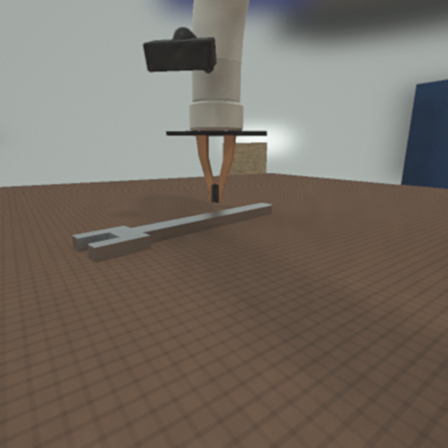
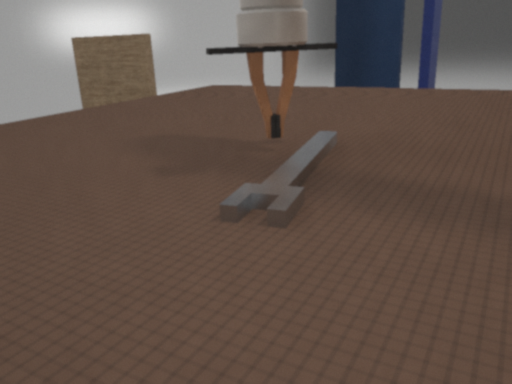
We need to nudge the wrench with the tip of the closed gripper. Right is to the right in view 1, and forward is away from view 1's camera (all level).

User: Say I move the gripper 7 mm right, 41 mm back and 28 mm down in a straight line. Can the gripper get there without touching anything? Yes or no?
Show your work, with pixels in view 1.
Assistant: Path of the gripper's tip: (216, 202) to (220, 229)
Height above the table: 15 mm to -13 mm
After 28 mm, a finger hits the table at (215, 215).
Answer: No
